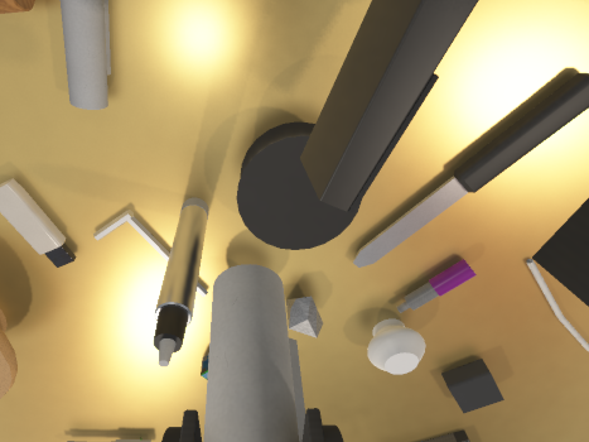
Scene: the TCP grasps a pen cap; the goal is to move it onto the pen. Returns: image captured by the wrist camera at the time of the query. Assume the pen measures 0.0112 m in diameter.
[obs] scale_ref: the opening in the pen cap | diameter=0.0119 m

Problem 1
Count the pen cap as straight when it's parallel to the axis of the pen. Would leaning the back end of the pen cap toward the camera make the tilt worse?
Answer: No

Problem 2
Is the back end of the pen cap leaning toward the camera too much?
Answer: No
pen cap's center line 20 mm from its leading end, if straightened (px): [248, 358]
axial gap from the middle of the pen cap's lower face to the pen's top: 18.8 mm

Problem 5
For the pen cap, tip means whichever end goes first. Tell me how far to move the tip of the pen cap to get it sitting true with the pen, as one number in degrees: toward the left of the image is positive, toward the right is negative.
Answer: -2.0°
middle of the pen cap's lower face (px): [248, 288]
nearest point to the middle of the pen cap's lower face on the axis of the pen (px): [153, 414]
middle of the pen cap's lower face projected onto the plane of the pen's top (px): [247, 241]
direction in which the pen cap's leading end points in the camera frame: [-0.02, -0.70, 0.71]

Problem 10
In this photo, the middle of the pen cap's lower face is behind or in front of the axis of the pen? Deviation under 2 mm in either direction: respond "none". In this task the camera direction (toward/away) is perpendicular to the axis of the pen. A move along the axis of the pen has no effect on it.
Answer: in front

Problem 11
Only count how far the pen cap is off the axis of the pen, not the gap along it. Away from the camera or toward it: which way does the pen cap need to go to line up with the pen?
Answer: away
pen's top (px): [163, 363]

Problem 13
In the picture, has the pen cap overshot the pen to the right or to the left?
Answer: It has overshot to the right.

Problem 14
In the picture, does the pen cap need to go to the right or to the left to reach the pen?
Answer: It needs to go to the left.
